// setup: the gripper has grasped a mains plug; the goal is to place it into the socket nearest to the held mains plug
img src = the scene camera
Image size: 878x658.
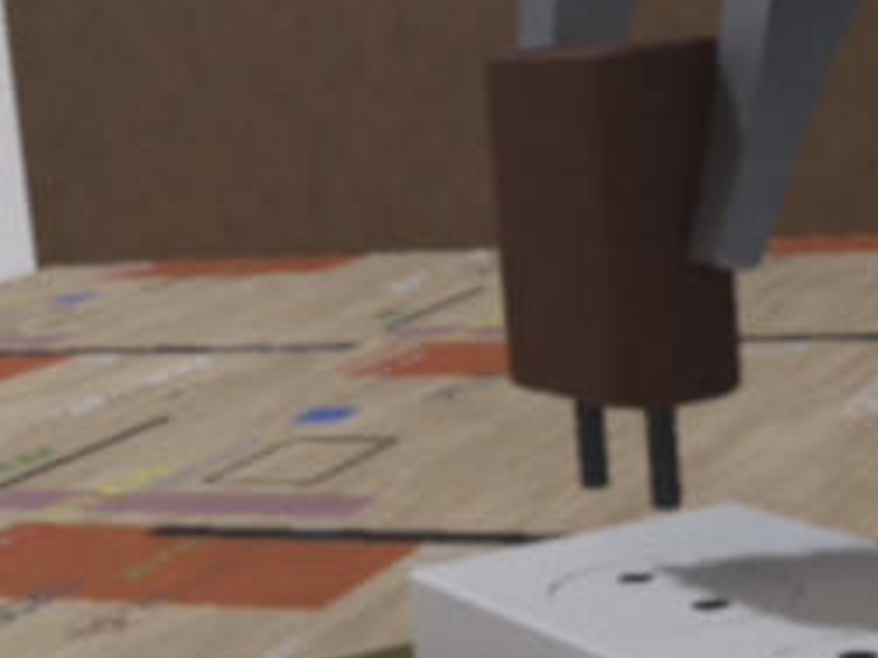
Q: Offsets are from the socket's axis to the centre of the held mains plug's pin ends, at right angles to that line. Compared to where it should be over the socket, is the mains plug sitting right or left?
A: left

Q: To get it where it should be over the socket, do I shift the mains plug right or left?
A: right

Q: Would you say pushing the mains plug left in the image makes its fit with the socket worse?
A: Yes

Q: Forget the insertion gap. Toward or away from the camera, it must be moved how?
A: Toward the camera

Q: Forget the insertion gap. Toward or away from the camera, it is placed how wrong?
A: Too far away from the camera

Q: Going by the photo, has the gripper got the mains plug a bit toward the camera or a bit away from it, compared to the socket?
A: A bit away from the camera, 8.4 mm.
